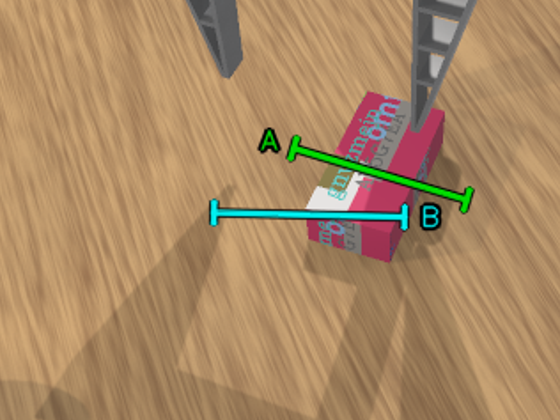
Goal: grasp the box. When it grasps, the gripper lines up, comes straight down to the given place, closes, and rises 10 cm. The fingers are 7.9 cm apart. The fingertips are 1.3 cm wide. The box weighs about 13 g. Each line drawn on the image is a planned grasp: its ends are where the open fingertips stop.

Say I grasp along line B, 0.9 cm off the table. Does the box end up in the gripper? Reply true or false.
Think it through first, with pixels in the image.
Open fingertips: (214, 212) and (404, 217)
Way in: a finger hits the box at (410, 187).
Answer: false
